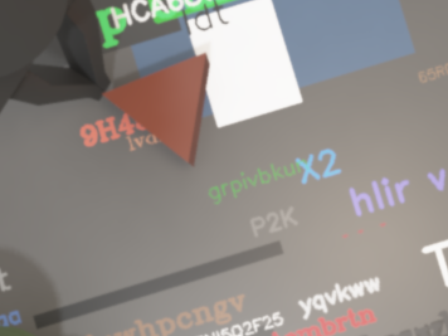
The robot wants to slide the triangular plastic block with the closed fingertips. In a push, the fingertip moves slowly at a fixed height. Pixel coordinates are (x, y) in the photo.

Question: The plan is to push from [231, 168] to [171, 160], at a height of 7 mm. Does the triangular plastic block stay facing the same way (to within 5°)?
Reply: No.
